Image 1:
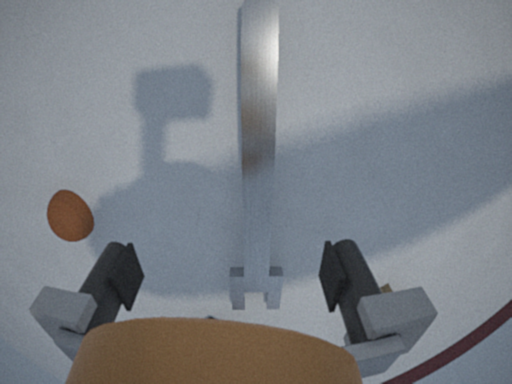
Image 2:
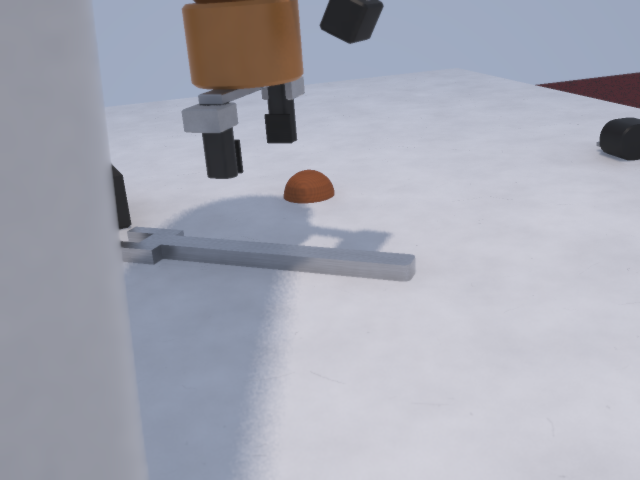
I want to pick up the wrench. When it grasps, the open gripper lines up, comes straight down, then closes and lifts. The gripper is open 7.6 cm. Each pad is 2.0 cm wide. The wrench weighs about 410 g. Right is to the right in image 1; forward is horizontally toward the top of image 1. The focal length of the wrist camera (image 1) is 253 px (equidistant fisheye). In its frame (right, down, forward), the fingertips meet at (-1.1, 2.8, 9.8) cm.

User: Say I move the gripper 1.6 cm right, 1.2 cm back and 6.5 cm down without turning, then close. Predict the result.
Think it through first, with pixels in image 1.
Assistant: Open fingertips: (201, 207) and (318, 204)
Their height above the table: 0.5 cm
Way in: clear.
The fingers overlap it by 0.6 cm from their tips.
Width at the pads: 1.8 cm
Once gripped, the pads press on it head-on.
Weight: about 410 g
Center of mass: (257, 206), 0.0 cm horizontally from the middle of where it's gripped
The pads can hold that.
Answer: It's held firmly, and lifts cleanly.
